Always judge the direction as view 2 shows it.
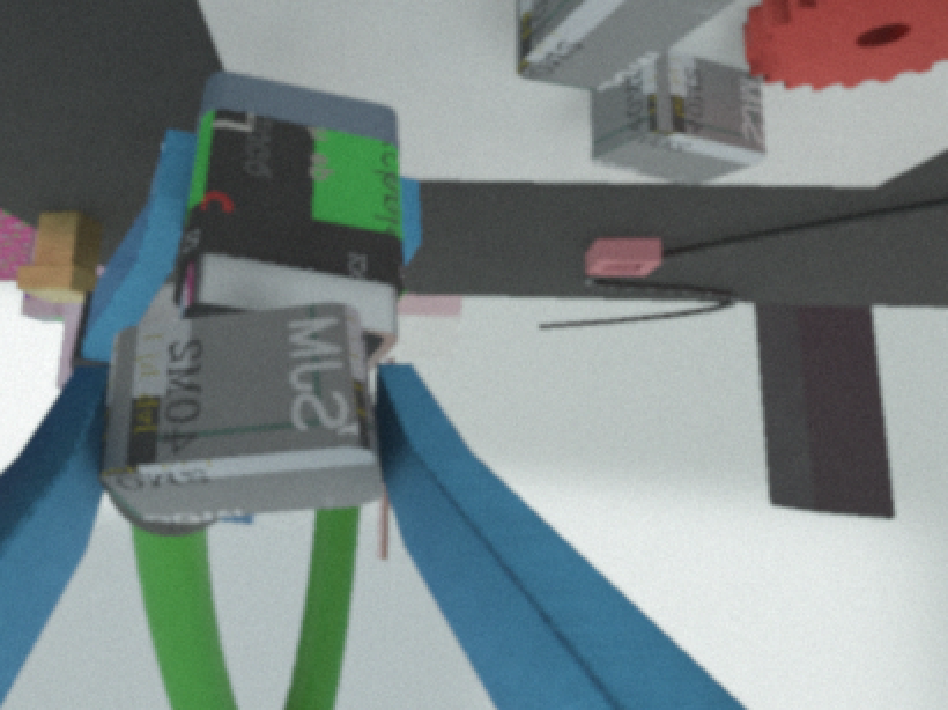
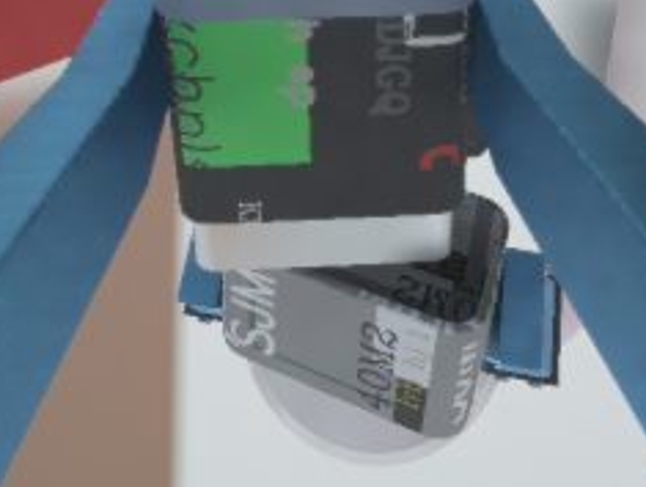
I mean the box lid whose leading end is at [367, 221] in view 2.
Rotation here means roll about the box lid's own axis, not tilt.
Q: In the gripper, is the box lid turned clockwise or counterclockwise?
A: Clockwise
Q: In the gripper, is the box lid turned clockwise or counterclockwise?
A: Clockwise
